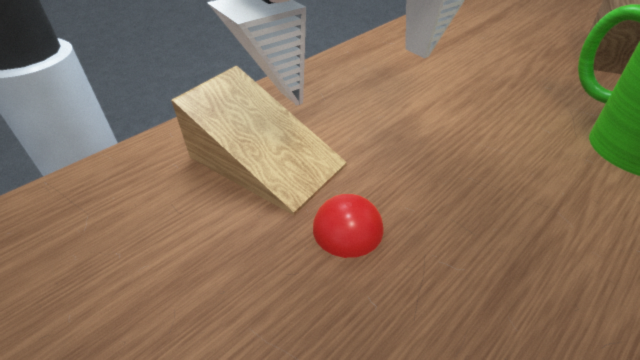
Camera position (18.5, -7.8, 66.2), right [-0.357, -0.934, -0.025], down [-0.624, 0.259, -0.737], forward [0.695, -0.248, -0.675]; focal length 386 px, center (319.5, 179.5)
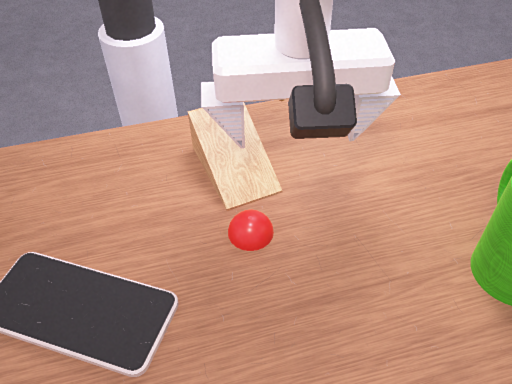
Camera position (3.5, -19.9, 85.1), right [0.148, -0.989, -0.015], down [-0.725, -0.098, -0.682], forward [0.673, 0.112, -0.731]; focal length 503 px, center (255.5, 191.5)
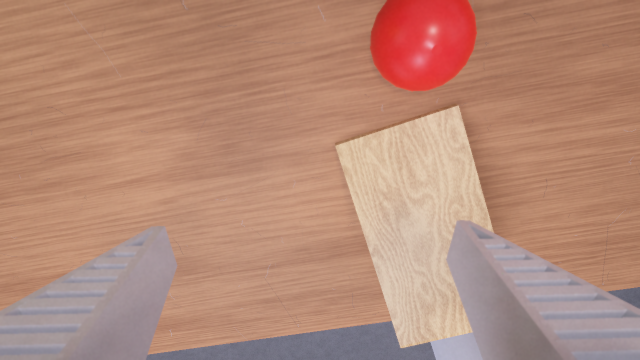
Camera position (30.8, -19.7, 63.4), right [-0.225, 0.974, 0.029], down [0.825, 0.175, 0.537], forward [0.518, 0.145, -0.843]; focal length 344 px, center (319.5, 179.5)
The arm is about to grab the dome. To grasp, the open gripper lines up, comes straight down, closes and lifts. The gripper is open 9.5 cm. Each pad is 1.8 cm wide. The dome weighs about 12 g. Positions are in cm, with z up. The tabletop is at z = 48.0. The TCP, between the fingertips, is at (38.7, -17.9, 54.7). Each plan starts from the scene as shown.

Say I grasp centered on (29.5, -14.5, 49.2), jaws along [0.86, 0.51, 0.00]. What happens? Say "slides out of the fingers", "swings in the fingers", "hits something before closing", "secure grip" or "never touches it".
slides out of the fingers

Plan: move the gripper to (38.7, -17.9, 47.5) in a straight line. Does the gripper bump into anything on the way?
Yes

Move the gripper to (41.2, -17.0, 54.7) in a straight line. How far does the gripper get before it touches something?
All the way

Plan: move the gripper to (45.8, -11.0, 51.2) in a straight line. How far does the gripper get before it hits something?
About 6.9 cm
